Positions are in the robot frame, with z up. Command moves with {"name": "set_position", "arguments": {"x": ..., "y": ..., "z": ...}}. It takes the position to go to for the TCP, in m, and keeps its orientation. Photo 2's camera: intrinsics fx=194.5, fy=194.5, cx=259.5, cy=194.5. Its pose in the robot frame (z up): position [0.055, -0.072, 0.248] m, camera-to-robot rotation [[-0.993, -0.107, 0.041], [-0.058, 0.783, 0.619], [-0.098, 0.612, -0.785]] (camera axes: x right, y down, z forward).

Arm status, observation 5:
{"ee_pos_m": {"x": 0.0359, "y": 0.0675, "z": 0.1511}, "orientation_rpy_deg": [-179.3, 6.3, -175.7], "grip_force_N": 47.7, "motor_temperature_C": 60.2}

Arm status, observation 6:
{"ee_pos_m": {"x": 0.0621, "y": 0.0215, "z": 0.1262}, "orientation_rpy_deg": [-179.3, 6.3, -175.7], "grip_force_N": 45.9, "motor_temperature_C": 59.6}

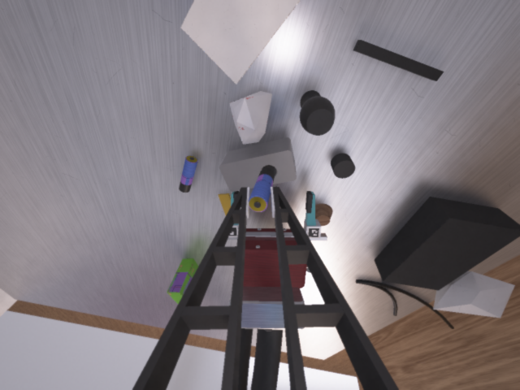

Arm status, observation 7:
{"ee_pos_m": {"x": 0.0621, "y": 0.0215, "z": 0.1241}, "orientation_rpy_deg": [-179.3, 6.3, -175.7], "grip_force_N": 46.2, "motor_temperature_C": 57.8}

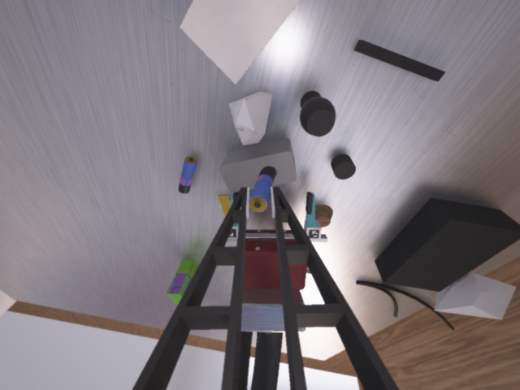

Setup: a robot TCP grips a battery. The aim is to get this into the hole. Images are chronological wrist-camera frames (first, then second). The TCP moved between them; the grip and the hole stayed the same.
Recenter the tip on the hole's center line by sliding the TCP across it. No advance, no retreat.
{"name": "set_position", "arguments": {"x": 0.0609, "y": 0.0301, "z": 0.1241}}
